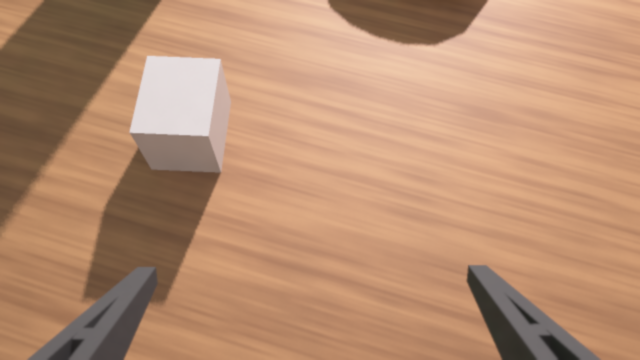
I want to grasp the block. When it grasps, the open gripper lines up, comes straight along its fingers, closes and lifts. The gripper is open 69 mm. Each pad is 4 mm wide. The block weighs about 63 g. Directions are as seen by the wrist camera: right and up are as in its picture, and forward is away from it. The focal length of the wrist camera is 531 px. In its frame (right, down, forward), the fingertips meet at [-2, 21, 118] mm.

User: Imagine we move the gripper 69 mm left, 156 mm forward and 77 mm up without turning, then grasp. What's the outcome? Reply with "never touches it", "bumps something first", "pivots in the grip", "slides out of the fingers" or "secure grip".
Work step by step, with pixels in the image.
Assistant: Open fingertips: [115, 72] and [249, 72]
Their height above the table: 38 mm
Way in: clear.
The fingers overlap it by 4 mm from their tips.
Width at the pads: 38 mm
Once gripped, the pads press on it about 5° from head-on.
Weight: about 63 g
Center of mass: [185, 115]
The pads can hold that.
Answer: secure grip
